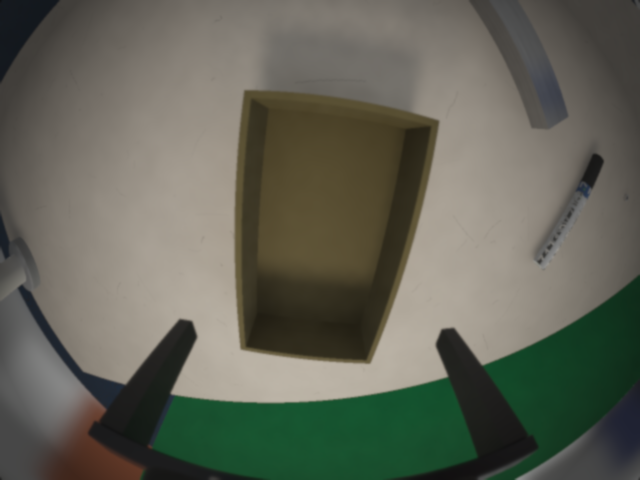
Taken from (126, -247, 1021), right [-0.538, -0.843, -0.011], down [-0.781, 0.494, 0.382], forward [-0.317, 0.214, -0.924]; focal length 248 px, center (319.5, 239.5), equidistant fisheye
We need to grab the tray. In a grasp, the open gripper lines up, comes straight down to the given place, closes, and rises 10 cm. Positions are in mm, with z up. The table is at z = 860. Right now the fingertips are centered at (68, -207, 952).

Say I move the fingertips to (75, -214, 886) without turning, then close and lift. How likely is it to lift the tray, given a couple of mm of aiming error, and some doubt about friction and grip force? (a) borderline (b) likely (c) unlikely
b

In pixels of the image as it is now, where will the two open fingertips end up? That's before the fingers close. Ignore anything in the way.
(238, 244) and (403, 249)

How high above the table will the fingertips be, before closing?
26 mm

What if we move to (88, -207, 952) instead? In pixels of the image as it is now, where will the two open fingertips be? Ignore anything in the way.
(161, 292) and (424, 306)

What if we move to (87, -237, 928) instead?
(231, 235) and (461, 242)

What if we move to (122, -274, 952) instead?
(227, 102) and (535, 140)

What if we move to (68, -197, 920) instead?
(207, 295) and (398, 304)
